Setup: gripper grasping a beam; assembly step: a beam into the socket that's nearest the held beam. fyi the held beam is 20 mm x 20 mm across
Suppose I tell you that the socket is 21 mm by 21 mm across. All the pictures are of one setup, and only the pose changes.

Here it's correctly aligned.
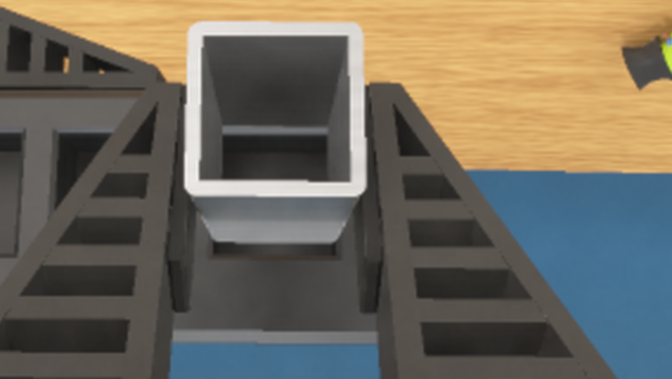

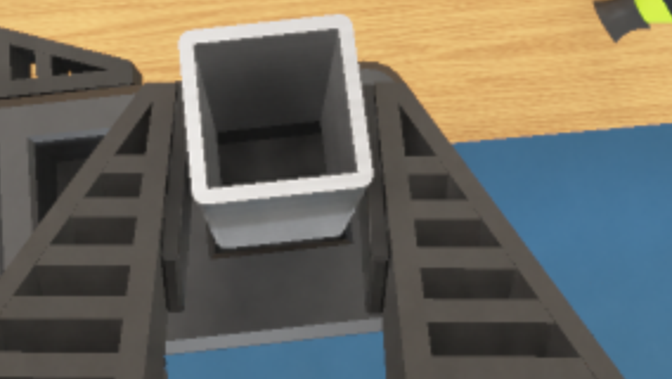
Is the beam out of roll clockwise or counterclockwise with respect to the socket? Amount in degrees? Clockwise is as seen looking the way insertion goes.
0 degrees
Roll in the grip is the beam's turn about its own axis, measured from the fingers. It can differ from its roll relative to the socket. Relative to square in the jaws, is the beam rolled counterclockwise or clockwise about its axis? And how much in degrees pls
counterclockwise, 7 degrees
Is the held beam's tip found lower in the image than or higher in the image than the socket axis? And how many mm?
lower, 0.1 mm
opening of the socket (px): x=273, y=180
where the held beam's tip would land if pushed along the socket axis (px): x=274, y=180
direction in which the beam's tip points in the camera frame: [0.02, 0.26, 0.96]
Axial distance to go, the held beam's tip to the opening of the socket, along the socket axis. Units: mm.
Unclear from nearly end-on: about 0 to 6 mm. A look from the side would help.

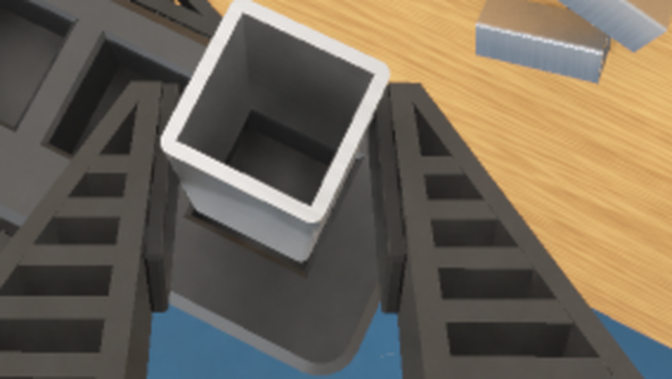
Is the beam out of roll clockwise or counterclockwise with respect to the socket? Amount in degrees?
0 degrees
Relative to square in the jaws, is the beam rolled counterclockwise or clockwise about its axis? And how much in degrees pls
clockwise, 26 degrees
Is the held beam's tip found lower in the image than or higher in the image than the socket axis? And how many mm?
lower, 0.4 mm
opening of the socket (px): x=274, y=186
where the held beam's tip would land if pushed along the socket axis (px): x=274, y=188
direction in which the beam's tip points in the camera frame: [0.02, 0.26, 0.96]
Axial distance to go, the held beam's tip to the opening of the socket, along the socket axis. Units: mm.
Unclear from nearly end-on: about 0 to 15 mm. A look from the side would help.

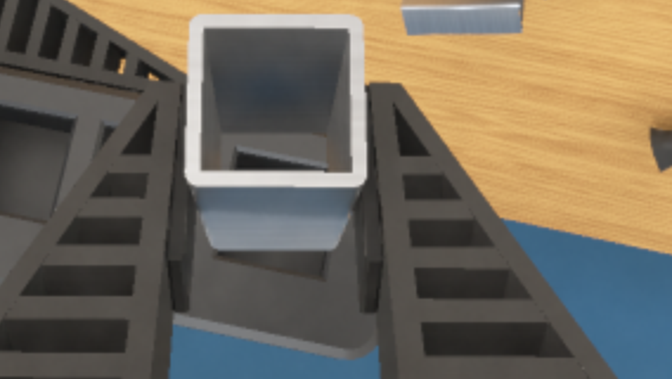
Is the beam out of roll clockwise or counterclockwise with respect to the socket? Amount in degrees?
counterclockwise, 11 degrees
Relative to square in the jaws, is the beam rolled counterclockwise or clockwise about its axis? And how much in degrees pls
0 degrees
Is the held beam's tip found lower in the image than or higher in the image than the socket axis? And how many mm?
lower, 1.4 mm
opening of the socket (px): x=279, y=212
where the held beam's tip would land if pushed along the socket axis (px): x=274, y=219
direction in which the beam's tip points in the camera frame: [0.02, 0.30, 0.95]
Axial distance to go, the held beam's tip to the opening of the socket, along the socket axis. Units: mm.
Unclear from nearly end-on: about 26 to 48 mm. A look from the side would help.

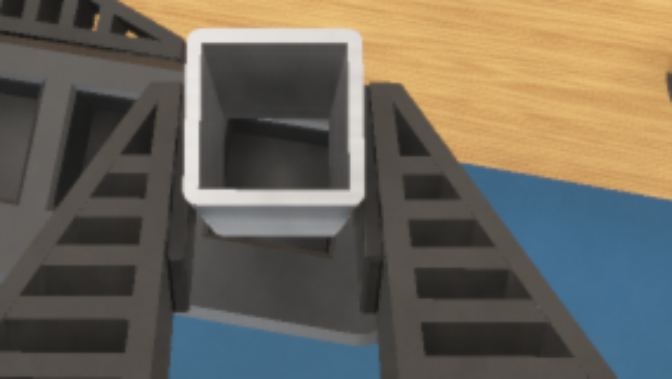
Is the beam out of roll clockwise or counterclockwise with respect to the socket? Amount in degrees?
counterclockwise, 9 degrees
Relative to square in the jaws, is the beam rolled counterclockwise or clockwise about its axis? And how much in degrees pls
0 degrees
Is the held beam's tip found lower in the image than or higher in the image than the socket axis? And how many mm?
lower, 0.2 mm
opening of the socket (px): x=277, y=182
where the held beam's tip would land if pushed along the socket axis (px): x=276, y=183
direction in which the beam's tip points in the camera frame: [0.03, 0.22, 0.97]
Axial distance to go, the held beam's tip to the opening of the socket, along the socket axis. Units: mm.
Unclear from nearly end-on: about 1 to 20 mm. A look from the side would help.

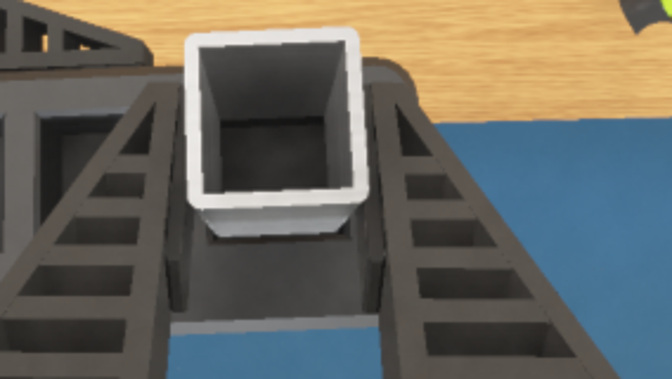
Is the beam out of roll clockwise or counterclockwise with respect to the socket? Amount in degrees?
0 degrees
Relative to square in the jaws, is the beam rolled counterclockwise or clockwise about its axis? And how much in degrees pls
counterclockwise, 3 degrees
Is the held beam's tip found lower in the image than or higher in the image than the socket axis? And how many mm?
lower, 0.2 mm
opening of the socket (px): x=275, y=170
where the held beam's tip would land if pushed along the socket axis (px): x=274, y=172
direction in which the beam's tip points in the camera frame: [0.02, 0.22, 0.98]
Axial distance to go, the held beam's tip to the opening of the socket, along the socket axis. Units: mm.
Unclear from nearly end-on: about 0 to 6 mm. A look from the side would help.
